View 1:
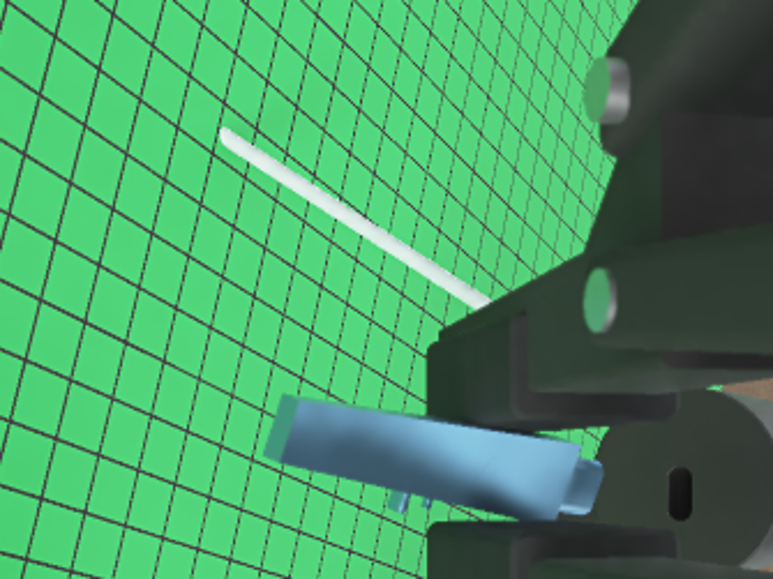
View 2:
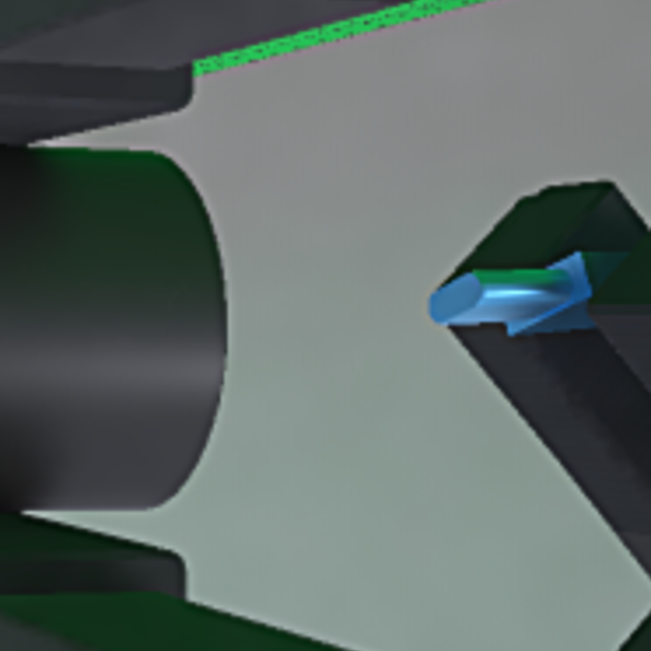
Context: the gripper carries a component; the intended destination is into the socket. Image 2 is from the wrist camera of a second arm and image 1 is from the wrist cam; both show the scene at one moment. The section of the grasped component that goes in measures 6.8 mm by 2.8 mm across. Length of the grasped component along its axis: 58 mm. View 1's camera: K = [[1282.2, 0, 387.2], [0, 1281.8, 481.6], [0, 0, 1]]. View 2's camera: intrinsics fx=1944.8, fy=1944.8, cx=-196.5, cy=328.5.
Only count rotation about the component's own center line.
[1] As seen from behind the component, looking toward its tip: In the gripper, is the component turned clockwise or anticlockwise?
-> clockwise
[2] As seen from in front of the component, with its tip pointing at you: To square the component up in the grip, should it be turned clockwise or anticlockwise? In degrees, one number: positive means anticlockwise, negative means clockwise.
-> -19
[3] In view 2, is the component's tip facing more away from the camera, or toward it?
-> toward
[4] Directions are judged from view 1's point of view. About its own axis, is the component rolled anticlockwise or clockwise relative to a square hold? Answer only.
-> clockwise
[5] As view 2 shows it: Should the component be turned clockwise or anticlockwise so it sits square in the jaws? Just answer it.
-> clockwise
